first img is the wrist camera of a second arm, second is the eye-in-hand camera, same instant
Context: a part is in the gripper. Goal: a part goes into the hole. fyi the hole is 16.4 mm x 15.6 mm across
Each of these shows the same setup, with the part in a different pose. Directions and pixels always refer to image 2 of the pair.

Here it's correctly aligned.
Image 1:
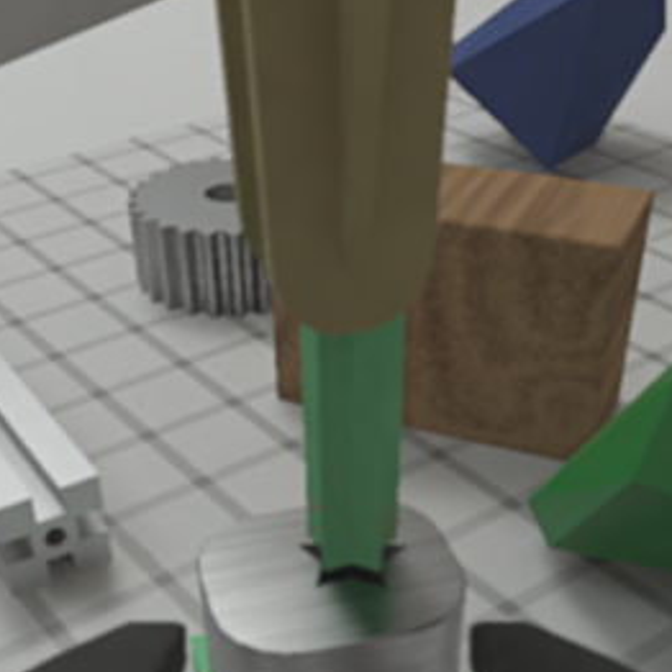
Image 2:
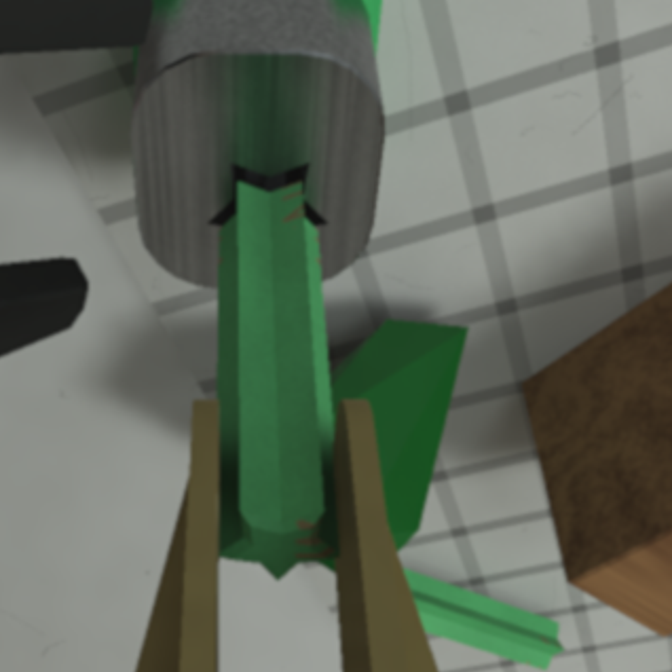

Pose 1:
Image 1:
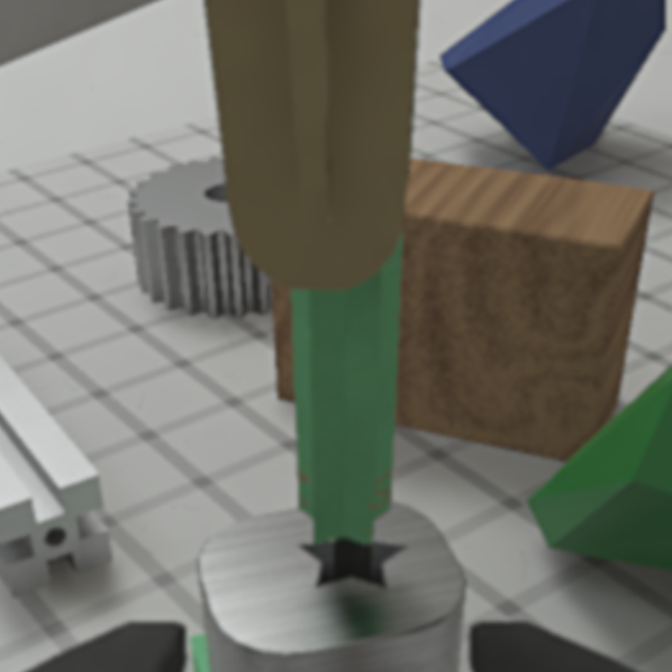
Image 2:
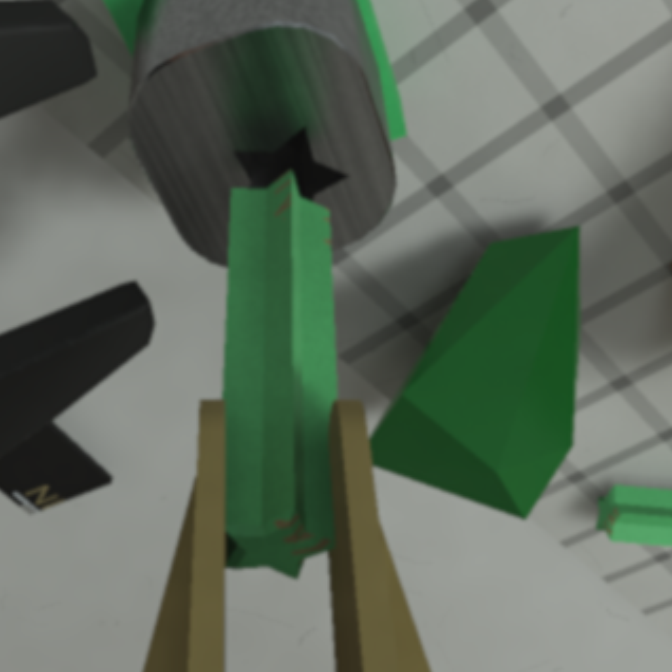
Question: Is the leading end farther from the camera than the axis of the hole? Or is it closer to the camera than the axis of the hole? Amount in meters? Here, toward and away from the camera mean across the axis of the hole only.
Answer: closer, 0.0011 m
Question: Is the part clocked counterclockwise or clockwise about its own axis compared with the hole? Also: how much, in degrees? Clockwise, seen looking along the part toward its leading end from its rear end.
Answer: 0°
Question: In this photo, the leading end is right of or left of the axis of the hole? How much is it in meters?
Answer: left, 0.0015 m
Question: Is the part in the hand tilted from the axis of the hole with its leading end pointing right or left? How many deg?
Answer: right, 2°
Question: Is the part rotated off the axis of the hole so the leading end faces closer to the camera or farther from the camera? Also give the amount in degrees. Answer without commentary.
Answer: closer, 1°
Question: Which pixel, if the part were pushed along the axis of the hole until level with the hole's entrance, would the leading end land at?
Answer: (274, 173)
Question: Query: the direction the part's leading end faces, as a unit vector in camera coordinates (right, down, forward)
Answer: [0.03, -0.80, 0.61]

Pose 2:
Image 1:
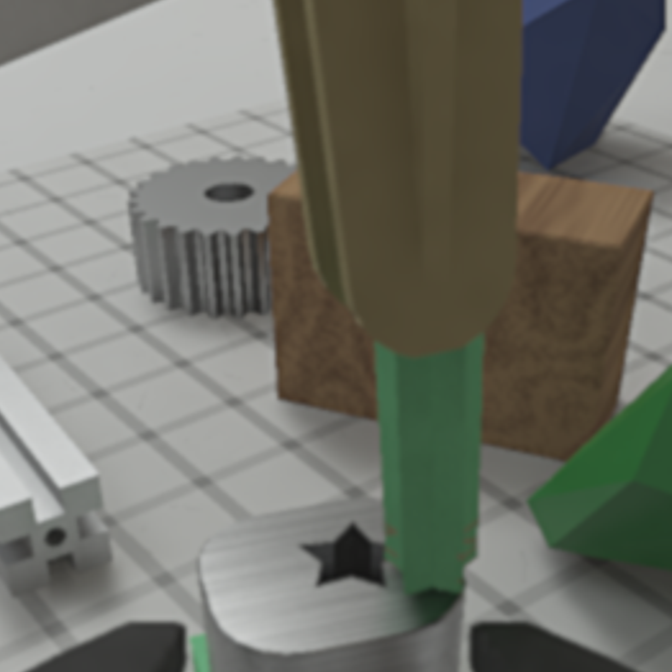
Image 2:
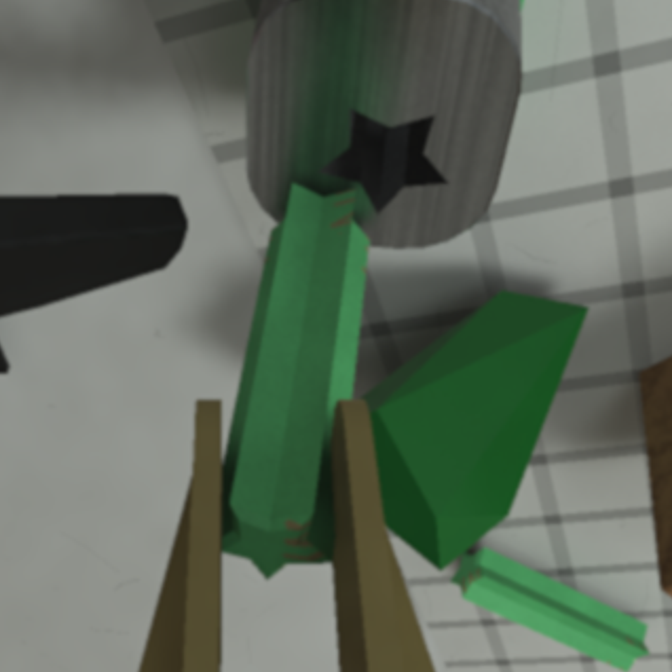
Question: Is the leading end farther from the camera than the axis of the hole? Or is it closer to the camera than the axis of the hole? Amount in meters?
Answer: farther, 0.0097 m
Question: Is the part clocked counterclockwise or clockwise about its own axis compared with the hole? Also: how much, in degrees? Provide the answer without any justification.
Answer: 0°
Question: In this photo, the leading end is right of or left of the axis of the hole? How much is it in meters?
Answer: left, 0.0071 m
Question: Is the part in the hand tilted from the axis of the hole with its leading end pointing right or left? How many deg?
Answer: 0°
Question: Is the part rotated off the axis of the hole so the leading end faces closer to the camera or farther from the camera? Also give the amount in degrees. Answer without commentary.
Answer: farther, 3°
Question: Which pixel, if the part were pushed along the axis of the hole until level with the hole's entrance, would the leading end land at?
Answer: (322, 215)
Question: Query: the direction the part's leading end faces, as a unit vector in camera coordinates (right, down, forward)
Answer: [0.15, -0.77, 0.62]
